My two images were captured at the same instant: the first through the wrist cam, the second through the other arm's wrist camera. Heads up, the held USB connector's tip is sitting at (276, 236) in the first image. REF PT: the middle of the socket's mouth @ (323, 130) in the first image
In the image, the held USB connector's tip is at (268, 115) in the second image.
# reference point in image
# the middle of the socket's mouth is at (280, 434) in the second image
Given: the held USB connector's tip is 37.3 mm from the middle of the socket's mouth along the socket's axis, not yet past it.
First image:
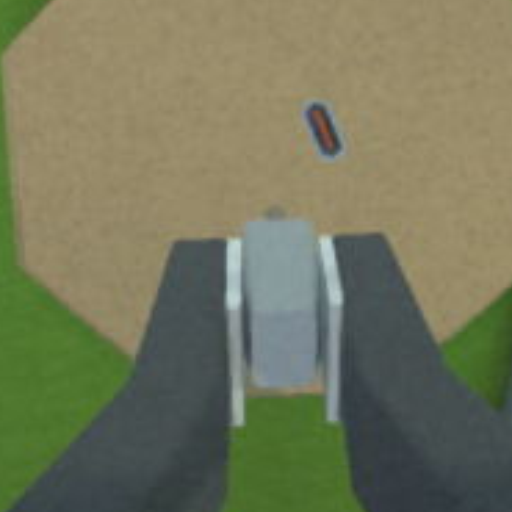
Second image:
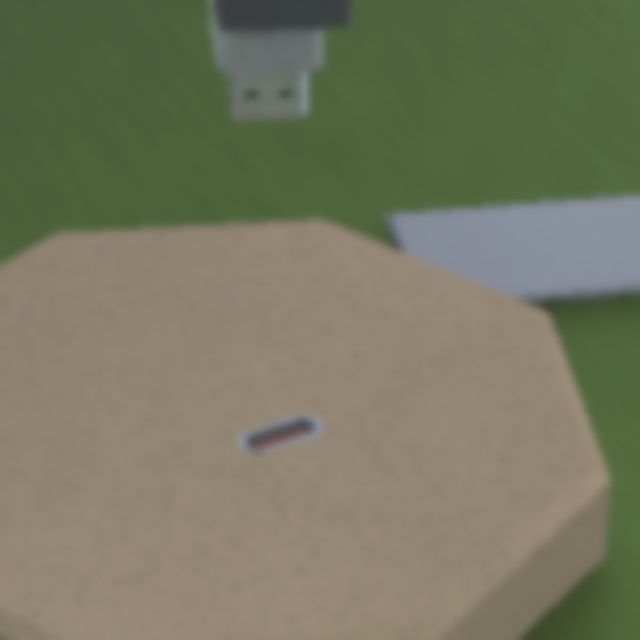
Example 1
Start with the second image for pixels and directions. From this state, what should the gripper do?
Twist the held USB connector 21° counterclockwise, as seen from its tail end. Move the held USB connector 0.9 mm right and 8.3 mm closer to the camera. Then push it straight in.
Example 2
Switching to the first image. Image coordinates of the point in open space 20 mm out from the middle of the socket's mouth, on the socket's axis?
(334, 179)
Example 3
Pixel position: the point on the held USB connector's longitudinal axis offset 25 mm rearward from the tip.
(283, 345)
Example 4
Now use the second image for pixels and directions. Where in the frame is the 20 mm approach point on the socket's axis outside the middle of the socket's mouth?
(278, 289)
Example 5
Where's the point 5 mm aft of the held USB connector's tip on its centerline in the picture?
(267, 74)
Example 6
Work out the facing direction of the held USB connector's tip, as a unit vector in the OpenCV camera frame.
[-0.10, 0.82, 0.56]
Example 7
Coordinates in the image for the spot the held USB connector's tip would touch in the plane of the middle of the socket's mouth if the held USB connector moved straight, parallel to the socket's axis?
(271, 393)
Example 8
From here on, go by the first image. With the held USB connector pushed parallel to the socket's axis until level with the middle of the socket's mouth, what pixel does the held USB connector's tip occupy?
(268, 131)
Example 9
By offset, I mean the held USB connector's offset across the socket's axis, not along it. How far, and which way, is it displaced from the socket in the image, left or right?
8.3 mm left
